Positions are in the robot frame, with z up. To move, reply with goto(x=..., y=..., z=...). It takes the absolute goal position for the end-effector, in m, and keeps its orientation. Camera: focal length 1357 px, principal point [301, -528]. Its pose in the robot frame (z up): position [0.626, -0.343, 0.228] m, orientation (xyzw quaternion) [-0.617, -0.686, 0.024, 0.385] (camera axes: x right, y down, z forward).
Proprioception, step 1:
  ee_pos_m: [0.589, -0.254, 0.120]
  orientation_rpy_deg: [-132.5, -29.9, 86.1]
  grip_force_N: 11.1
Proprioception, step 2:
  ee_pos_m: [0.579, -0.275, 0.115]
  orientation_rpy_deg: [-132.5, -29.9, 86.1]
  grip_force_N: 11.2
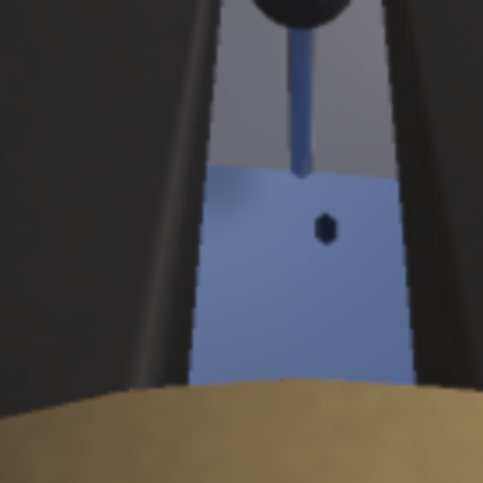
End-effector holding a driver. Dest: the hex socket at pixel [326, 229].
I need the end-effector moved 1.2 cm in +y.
goto(x=0.579, y=-0.263, z=0.115)
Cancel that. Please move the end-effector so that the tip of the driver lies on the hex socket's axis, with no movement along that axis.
goto(x=0.587, y=-0.265, z=0.115)
